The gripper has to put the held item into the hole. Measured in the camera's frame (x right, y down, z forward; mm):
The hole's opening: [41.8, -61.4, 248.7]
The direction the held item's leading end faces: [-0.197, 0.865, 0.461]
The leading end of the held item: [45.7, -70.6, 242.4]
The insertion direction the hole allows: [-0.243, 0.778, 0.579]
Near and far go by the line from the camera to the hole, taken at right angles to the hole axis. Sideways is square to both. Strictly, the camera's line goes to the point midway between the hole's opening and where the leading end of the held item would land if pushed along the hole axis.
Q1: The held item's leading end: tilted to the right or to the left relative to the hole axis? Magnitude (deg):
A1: 5° right
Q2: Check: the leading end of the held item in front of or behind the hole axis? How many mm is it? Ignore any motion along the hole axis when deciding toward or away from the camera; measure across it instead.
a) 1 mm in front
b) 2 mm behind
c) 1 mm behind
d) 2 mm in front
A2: c
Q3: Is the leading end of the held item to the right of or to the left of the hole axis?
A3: right
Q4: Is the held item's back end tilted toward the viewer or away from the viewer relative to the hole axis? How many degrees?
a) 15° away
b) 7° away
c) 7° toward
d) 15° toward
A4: b
